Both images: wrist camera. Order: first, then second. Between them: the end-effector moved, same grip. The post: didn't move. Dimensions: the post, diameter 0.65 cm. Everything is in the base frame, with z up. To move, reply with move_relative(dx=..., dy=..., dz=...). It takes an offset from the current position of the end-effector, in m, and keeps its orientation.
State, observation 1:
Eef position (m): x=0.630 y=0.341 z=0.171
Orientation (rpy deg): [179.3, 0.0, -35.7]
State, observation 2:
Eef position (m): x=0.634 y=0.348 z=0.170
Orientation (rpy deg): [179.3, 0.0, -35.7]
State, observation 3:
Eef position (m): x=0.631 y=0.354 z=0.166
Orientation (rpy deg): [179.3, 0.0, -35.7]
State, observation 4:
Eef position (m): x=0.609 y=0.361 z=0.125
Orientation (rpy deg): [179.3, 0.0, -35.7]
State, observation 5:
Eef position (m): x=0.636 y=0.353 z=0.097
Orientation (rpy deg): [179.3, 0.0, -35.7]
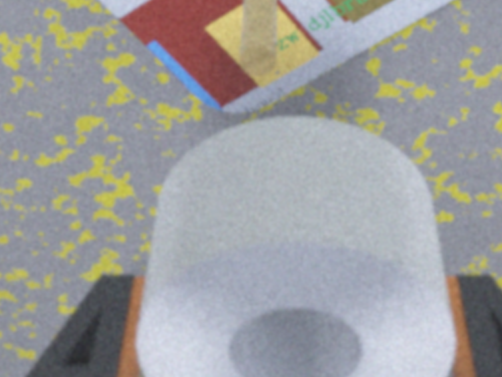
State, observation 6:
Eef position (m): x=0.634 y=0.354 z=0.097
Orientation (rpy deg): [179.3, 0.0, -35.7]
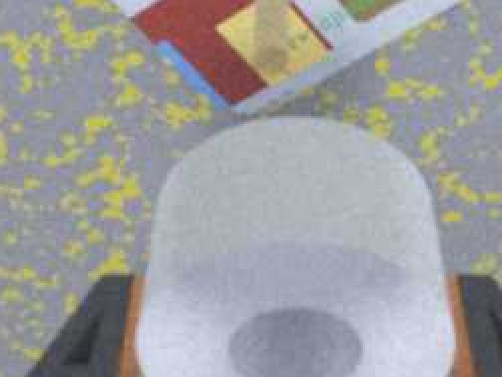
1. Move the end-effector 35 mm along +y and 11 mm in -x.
move_relative(dx=-0.011, dy=0.035, dz=0.000)
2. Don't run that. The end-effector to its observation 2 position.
move_relative(dx=0.000, dy=-0.006, dz=0.073)
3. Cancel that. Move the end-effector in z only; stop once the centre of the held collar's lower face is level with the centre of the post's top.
move_relative(dx=0.000, dy=0.000, dz=-0.040)
